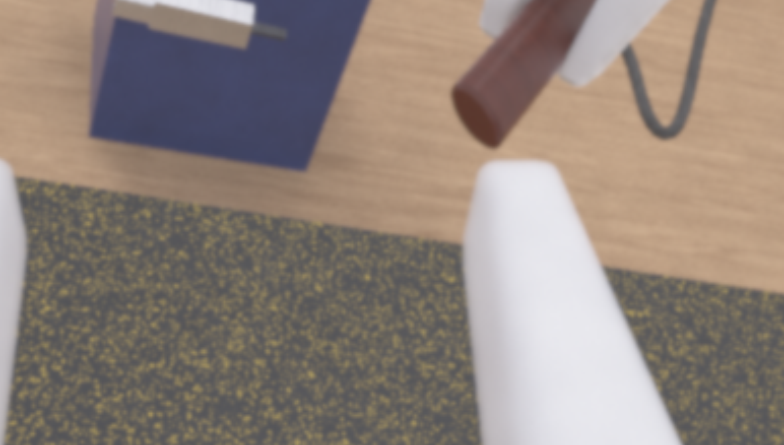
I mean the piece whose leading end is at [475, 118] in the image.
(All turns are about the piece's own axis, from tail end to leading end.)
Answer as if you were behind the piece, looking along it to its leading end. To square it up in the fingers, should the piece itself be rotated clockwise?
yes
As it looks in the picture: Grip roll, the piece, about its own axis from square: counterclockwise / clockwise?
clockwise
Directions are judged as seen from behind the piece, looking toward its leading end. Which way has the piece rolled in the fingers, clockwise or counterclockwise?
counterclockwise
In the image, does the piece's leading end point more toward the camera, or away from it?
toward
